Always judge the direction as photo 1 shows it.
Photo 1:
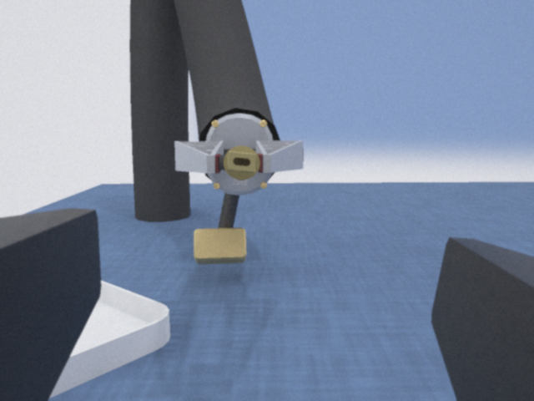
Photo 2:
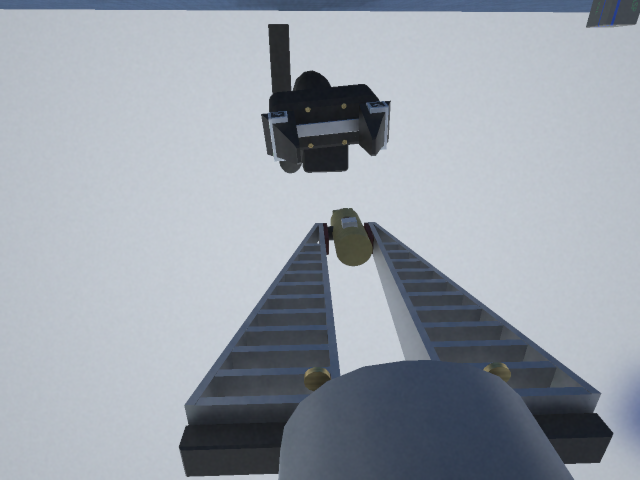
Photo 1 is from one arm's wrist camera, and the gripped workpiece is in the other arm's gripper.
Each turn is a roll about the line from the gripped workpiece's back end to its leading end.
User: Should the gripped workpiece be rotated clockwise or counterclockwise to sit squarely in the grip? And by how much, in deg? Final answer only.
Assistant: 6° counterclockwise
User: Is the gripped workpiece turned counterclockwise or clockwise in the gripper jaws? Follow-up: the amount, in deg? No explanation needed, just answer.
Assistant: 6° clockwise
